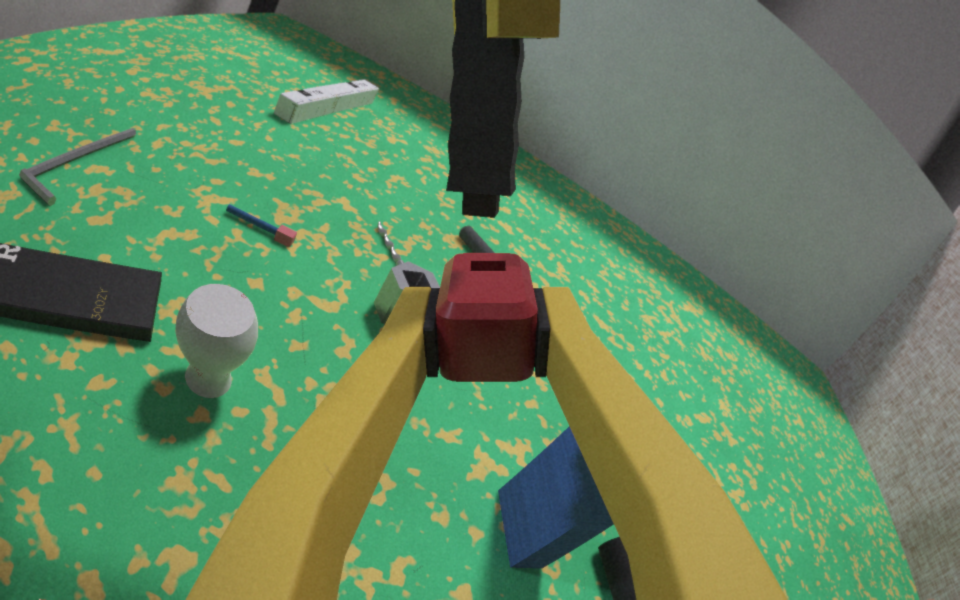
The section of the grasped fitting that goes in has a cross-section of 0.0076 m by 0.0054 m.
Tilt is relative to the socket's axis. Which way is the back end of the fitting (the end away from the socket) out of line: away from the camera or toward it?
Away from the camera

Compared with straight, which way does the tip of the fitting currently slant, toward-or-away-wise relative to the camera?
Toward the camera

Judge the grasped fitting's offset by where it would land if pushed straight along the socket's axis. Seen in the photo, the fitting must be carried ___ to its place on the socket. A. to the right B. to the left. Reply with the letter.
A

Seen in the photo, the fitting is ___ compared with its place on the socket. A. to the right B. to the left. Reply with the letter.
B

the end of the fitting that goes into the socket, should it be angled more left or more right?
right

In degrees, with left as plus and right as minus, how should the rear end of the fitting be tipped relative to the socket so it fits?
+3°

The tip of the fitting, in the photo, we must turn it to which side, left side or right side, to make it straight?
right

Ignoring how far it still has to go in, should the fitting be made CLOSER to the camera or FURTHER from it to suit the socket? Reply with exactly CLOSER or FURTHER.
CLOSER

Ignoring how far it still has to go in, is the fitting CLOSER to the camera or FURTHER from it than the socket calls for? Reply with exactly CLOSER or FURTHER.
FURTHER

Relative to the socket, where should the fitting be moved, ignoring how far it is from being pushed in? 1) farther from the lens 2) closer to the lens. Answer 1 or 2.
2
